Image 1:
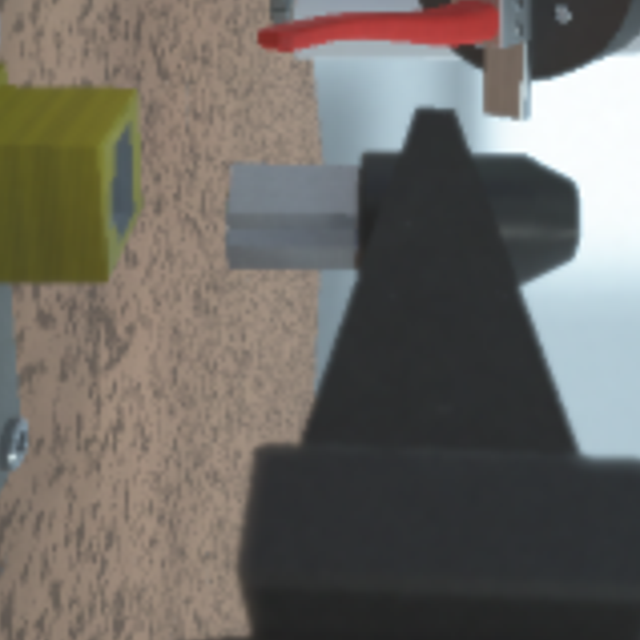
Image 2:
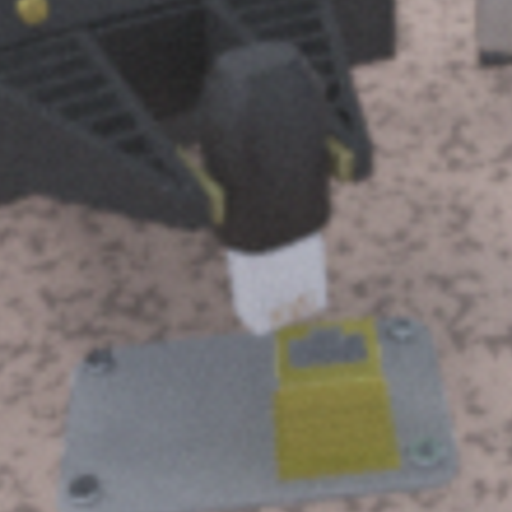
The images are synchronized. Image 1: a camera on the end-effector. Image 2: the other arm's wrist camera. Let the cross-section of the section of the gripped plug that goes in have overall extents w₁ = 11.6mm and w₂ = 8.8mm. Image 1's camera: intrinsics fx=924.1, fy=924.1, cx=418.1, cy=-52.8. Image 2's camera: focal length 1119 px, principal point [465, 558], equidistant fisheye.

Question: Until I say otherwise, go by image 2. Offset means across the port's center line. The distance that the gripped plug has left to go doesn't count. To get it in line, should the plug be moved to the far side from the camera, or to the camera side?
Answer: To the far side from the camera, 3.6 mm.
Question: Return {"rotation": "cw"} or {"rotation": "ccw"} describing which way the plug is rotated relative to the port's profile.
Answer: {"rotation": "ccw"}
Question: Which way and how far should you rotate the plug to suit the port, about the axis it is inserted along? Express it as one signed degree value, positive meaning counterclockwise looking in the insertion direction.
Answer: -27°
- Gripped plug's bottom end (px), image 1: [231, 215]
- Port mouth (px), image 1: [124, 181]
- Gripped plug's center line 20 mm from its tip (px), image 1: [400, 217]
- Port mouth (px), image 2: [327, 350]
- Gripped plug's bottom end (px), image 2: [282, 310]
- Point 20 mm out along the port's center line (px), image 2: [319, 244]
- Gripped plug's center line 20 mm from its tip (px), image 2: [269, 195]
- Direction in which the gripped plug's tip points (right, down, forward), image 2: [-0.02, 0.64, 0.77]
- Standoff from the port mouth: 11.4 mm
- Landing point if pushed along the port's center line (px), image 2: [288, 369]
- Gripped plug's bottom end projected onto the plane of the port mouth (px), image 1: [134, 214]
